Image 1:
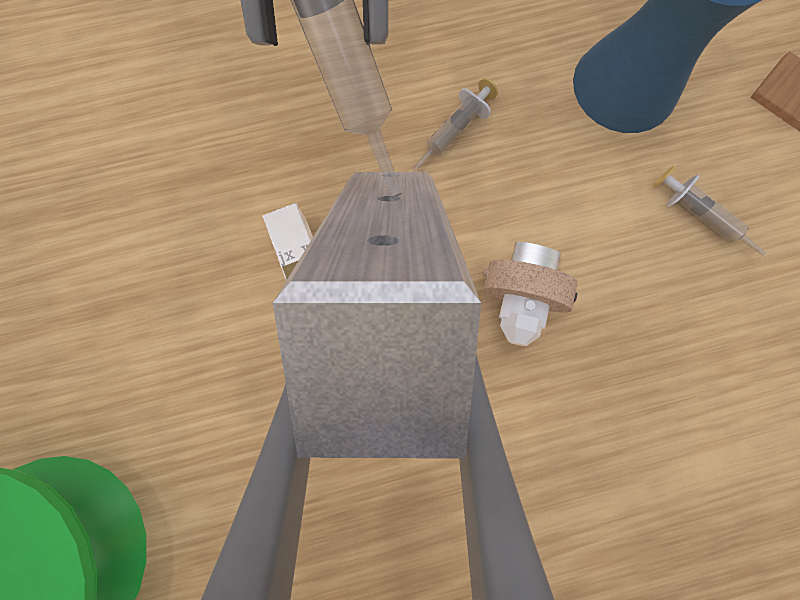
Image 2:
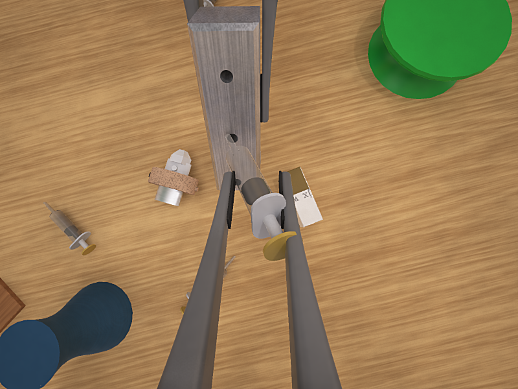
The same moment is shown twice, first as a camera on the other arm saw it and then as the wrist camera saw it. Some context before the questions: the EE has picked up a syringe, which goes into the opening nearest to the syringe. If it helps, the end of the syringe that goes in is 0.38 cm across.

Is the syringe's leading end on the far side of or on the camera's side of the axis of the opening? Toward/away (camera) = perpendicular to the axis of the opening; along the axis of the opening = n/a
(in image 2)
Camera's side
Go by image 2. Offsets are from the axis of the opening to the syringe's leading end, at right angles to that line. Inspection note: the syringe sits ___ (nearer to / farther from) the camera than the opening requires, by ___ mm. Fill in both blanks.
Nearer to, 1.8 mm
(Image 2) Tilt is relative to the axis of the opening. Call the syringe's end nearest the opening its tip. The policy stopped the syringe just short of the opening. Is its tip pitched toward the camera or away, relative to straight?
Its tip is pitched away from the camera.
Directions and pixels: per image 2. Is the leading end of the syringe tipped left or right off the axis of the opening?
Left
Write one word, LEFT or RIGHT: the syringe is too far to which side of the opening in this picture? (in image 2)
LEFT
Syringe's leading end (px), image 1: [397, 195]
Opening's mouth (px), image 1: [388, 198]
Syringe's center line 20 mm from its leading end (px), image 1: [368, 119]
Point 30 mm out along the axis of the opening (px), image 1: [386, 74]
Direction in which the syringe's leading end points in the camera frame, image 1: [0.36, 0.83, 0.42]
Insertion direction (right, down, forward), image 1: [0.01, 0.89, 0.45]
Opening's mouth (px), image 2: [232, 138]
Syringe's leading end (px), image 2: [227, 136]
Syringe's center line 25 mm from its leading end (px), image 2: [240, 161]
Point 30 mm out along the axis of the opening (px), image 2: [227, 172]
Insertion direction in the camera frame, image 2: [0.02, -0.72, 0.69]
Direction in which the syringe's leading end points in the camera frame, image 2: [-0.33, -0.67, 0.66]
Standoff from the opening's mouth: 1.4 mm
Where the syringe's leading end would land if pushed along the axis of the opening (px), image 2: [228, 134]
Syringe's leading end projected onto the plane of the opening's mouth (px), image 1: [397, 200]
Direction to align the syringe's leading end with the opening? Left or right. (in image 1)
Left
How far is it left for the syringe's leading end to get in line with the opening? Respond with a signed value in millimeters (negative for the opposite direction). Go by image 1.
+2.3
